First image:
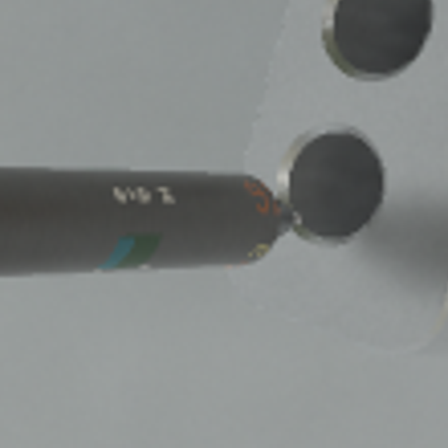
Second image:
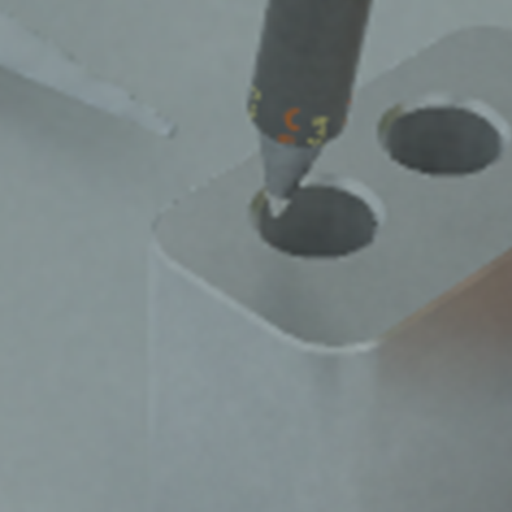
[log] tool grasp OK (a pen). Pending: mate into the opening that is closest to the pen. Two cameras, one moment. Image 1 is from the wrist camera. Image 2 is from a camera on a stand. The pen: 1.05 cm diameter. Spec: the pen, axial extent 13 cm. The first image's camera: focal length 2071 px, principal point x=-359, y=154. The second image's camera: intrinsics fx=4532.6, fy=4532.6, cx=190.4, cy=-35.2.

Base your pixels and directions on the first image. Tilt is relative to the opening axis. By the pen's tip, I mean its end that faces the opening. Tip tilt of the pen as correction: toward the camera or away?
As correction, the tip should be tilted 11° toward the camera.

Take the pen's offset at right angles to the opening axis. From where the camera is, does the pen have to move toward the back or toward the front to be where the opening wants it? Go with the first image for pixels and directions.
front

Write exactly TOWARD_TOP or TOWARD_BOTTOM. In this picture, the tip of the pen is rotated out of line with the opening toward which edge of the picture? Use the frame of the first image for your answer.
TOWARD_TOP

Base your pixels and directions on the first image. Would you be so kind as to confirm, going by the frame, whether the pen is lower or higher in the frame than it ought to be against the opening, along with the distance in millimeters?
Lower, 4.5 mm

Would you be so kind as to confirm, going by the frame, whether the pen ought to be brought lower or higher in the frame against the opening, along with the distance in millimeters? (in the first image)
Higher, 4.5 mm

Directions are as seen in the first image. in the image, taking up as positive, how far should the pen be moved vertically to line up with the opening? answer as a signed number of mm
+4.5 mm
